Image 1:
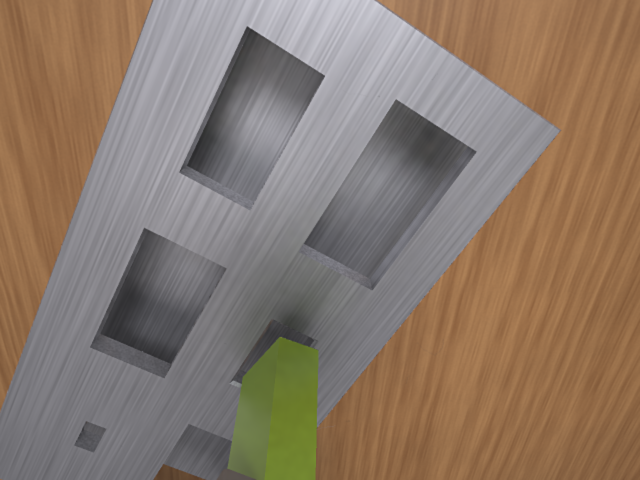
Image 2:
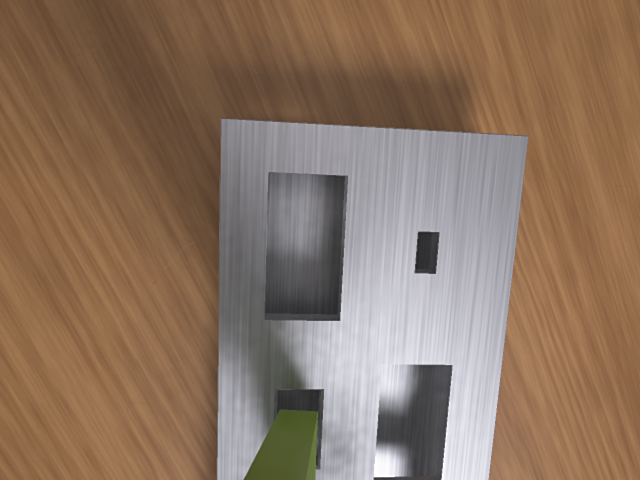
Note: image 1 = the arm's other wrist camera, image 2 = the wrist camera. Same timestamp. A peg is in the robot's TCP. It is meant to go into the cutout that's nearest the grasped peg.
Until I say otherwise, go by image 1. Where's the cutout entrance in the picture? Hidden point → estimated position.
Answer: (272, 362)

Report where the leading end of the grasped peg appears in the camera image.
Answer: (279, 362)

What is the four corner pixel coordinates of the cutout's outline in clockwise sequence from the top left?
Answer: (273, 322), (314, 342), (272, 399), (233, 382)

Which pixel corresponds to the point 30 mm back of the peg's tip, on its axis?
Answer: (269, 462)

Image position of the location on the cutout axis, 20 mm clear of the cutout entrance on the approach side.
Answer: (265, 410)

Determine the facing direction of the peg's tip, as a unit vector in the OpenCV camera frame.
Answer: [0.02, -0.68, 0.73]

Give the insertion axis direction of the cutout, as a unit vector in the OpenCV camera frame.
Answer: [0.00, -0.42, 0.91]

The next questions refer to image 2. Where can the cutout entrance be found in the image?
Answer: (298, 429)

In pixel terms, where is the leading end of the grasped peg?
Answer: (297, 450)

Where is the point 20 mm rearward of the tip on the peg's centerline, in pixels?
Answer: (290, 475)

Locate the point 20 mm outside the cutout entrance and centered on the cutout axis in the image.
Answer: (300, 468)

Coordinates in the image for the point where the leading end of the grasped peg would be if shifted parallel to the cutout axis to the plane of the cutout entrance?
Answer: (296, 442)

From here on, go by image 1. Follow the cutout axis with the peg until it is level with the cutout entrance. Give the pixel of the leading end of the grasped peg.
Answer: (280, 353)

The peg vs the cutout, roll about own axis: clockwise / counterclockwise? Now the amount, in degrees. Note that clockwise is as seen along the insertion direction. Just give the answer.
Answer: 0.0 deg

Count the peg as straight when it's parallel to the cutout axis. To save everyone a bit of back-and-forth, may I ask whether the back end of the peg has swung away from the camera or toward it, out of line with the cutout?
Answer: Away

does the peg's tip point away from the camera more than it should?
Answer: no

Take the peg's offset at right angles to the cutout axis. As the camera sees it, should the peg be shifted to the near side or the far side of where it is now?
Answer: the far side

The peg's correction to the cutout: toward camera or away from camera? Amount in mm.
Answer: Away from camera, 4 mm.
